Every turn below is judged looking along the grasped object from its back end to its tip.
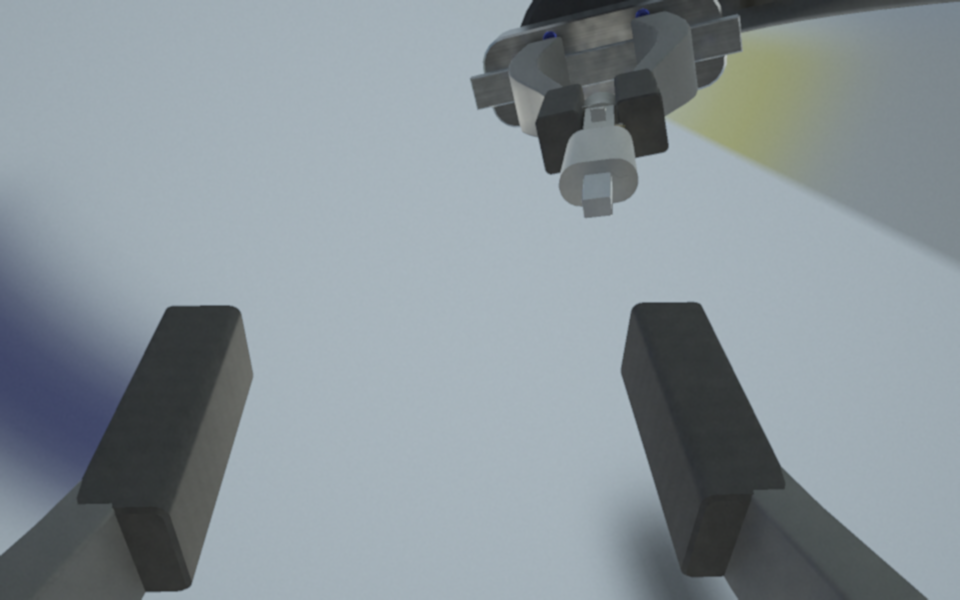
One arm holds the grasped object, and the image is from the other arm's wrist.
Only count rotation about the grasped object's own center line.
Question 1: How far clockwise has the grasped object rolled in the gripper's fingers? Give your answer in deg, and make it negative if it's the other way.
-4
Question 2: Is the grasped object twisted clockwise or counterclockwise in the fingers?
counterclockwise
